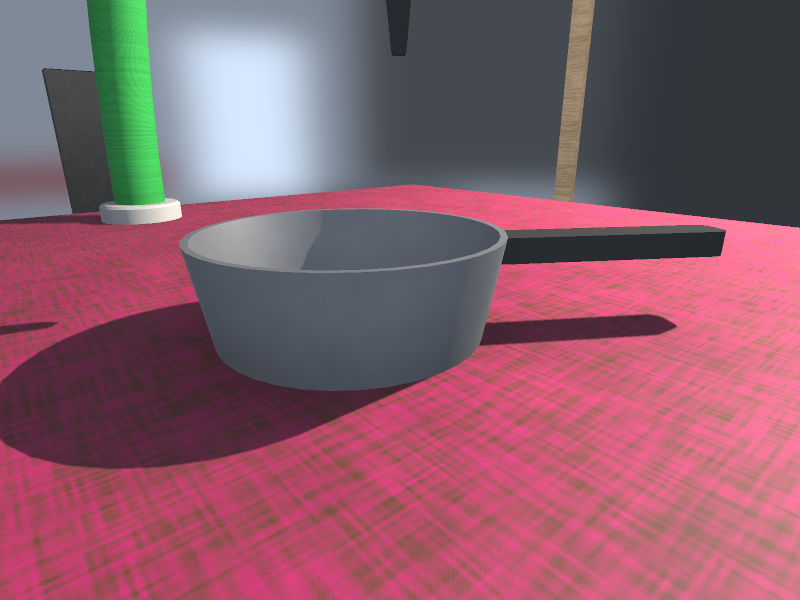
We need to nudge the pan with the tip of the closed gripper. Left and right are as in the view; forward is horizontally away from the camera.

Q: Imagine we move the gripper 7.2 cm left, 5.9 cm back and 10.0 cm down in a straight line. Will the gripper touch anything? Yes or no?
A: No
